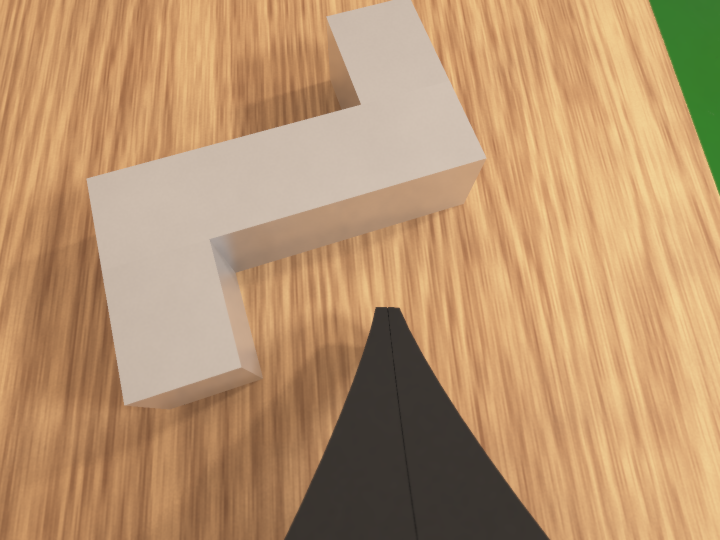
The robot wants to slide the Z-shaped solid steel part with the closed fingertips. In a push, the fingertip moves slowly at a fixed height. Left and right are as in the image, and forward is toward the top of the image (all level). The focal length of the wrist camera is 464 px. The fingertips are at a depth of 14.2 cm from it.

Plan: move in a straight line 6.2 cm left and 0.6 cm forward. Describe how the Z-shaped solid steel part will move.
It slides, and turns clockwise by about 20° (seen from above).

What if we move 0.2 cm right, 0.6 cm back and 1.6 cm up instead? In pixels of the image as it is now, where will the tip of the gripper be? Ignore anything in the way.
[398, 336]

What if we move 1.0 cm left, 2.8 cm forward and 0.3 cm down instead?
[353, 242]

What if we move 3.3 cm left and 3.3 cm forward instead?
[285, 225]
